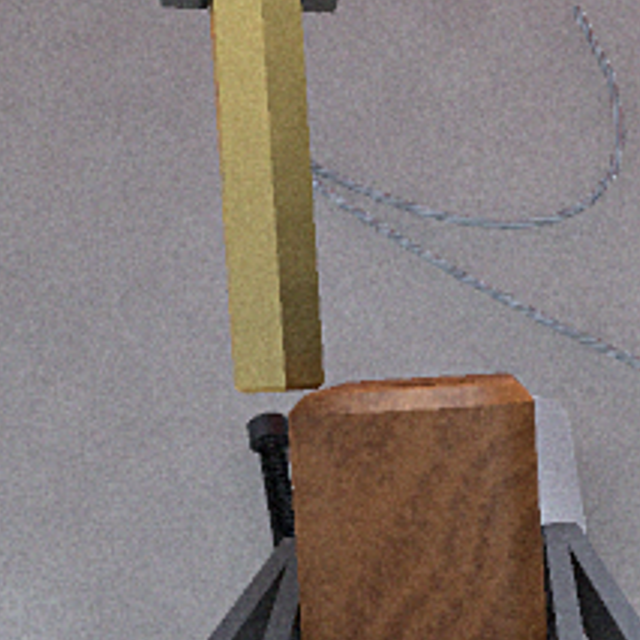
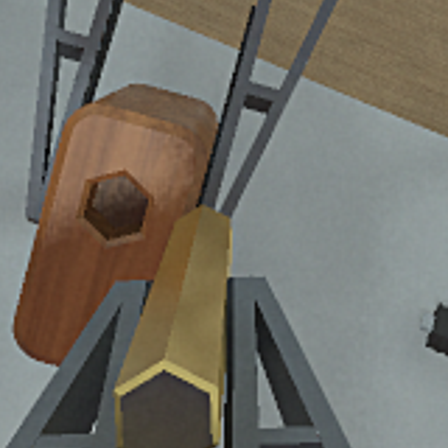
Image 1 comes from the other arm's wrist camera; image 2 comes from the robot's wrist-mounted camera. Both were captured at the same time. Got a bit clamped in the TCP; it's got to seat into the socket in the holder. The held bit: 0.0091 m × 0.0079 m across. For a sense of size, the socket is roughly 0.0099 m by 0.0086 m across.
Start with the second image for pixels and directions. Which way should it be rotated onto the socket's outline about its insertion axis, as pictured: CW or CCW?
CW
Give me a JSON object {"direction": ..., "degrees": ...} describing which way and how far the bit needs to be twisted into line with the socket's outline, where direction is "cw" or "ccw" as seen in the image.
{"direction": "cw", "degrees": 18}
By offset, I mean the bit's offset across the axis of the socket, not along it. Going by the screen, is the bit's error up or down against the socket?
The error is down on the screen.
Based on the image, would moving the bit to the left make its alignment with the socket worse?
No
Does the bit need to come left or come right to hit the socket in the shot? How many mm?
Left, 12.8 mm
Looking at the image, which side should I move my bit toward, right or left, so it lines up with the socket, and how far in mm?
Left, 12.8 mm
